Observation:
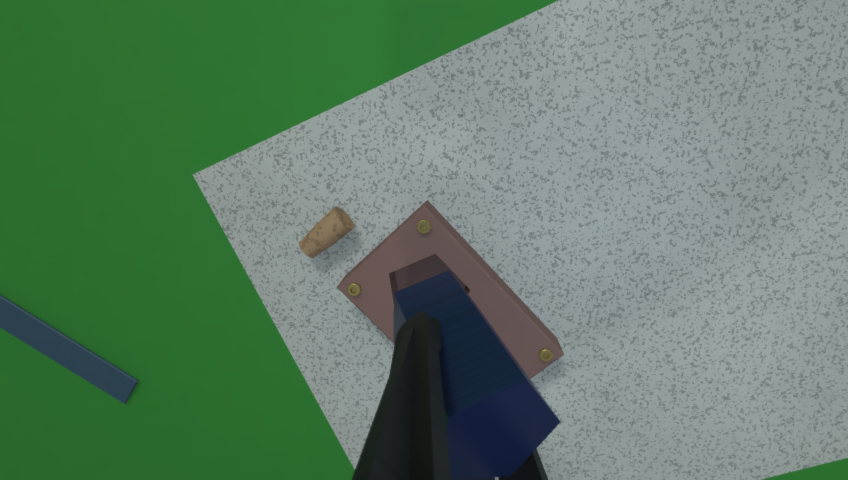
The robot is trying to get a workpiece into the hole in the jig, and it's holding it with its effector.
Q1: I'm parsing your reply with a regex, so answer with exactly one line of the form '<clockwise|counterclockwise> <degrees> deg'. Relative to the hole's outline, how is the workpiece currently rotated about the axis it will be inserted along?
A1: clockwise 8 deg
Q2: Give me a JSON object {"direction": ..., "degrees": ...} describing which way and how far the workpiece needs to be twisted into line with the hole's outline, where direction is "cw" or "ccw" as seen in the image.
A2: {"direction": "ccw", "degrees": 8}
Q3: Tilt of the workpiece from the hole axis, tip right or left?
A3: left
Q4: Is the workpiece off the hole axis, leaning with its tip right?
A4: no
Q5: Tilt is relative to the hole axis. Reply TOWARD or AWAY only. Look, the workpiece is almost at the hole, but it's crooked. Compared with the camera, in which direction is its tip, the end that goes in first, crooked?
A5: TOWARD
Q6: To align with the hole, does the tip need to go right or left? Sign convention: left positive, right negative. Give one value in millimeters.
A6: +3
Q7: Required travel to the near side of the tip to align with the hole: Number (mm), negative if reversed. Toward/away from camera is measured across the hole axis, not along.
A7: -4
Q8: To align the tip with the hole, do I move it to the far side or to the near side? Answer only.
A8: far side
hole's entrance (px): (427, 294)
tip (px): (432, 312)
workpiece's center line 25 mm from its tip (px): (457, 358)
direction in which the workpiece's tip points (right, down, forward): [-0.28, -0.41, 0.87]
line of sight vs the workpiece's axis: 39 deg
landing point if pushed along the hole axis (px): (436, 286)
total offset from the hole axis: 5 mm
